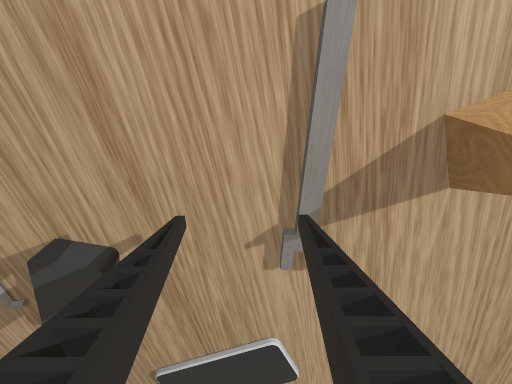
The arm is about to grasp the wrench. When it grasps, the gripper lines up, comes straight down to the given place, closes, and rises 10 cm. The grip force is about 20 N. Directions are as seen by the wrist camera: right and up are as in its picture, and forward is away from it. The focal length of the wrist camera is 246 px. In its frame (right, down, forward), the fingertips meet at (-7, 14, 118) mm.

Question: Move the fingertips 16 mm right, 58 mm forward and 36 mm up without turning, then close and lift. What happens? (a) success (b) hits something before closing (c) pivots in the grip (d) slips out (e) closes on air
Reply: b
